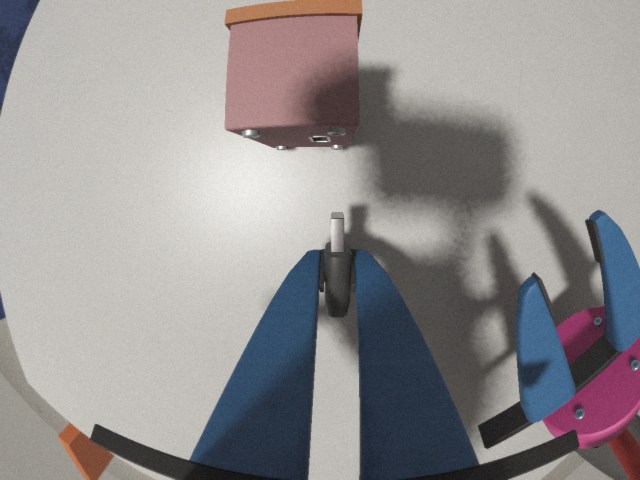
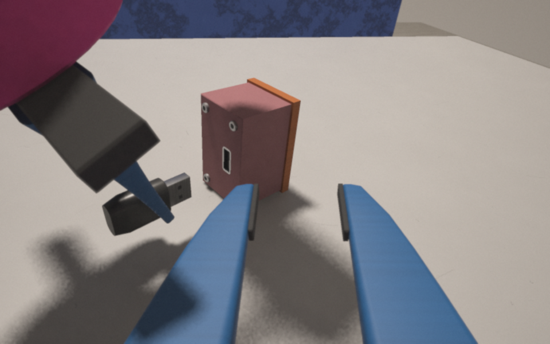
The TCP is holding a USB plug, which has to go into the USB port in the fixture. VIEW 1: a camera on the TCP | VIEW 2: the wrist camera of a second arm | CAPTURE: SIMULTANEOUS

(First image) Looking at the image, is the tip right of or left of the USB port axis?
Right
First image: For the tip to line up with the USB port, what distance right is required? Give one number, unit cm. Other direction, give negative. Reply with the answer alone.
-0.6
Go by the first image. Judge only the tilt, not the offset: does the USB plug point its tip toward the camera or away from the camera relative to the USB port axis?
Toward
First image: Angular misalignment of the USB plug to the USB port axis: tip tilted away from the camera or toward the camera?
Toward
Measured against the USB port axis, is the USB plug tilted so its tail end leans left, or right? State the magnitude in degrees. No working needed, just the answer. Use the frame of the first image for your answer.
1 deg right
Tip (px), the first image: x=337, y=214
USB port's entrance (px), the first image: x=320, y=139
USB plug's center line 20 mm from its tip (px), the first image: x=337, y=268
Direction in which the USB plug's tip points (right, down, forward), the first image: [-0.02, -0.96, -0.27]
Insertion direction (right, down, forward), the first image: [0.00, -0.97, -0.24]
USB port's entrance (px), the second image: x=226, y=160
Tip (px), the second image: x=188, y=184
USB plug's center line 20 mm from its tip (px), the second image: x=147, y=203
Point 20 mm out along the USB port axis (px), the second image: x=192, y=173
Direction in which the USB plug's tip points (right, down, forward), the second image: [0.72, -0.37, 0.59]
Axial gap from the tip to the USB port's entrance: 2.6 cm
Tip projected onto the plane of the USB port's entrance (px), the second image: x=233, y=166
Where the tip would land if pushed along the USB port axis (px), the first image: x=338, y=139
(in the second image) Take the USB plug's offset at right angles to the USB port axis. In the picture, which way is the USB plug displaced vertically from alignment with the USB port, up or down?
Down
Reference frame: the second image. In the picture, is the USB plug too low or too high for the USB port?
It's too low in the picture.
